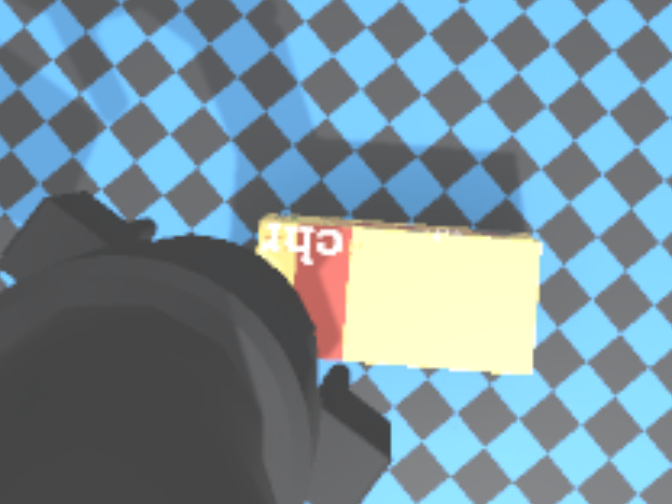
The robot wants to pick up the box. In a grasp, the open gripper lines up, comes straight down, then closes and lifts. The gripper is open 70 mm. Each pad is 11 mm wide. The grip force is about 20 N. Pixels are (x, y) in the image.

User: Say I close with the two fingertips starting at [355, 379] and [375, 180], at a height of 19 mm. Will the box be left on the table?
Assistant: No.
